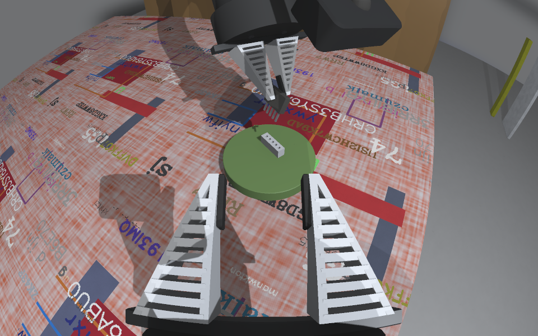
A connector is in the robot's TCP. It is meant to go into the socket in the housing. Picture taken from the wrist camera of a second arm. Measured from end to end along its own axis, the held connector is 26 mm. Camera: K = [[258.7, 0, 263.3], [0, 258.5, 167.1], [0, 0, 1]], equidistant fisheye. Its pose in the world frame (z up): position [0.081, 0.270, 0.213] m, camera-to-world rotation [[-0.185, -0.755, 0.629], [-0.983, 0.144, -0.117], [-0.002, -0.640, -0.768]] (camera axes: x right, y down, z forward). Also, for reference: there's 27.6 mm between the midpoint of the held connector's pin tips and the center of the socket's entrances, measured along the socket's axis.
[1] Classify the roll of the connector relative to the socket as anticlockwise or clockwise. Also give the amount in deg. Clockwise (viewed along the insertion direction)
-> 6° clockwise
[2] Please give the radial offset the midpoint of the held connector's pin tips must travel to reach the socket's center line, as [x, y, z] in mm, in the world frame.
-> [-7.8, -1.8, 0.0]
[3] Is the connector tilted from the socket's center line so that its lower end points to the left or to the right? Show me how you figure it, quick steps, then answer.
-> Lower end at [269, 115]
20 mm back along its center line: [277, 97]
If it were straight, that would be at [269, 98]
The difference has a component of 7.7 px to the right
At about 1.1 px/mm, that's 7.7 / 1.1 = 7.0 mm
Its top leans asin(7.0 / 20) = 20° that way, so its lower end points to the left
Answer: left
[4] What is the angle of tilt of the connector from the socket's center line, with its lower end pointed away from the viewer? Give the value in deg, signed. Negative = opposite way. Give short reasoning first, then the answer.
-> Lower end at [269, 115]
20 mm back along its center line: [277, 97]
If it were straight, that would be at [269, 98]
The difference has a component of 2.8 px away from the viewer
At about 0.62 px/mm, that's 2.8 / 0.62 = 4.5 mm
Its top leans asin(4.5 / 20) = 13° that way, so its lower end points toward the viewer
Answer: -13
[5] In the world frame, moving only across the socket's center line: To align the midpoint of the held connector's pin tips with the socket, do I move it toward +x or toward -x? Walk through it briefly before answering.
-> Move to the right ≈ 3.5 mm, along [-0.22, -0.98, 0.00]
Move away from the viewer ≈ -7.2 mm, along [0.98, -0.22, 0.00]
x: 3.5 × -0.22 + -7.2 × 0.98 = -7.8 mm
Answer: -x
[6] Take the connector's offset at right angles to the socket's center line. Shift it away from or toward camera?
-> Toward
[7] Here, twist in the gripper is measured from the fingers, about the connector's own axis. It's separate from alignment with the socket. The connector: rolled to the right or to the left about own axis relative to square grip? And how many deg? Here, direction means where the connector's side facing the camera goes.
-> 1° left
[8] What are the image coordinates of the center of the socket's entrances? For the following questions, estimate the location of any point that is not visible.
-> [272, 141]
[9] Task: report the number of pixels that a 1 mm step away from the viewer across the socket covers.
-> 0.7
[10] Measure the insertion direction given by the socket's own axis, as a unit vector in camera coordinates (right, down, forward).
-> [0.00, 0.64, 0.77]
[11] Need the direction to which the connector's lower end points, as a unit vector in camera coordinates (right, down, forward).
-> [-0.36, 0.75, 0.56]
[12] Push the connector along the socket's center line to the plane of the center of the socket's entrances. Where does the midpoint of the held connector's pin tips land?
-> [269, 136]
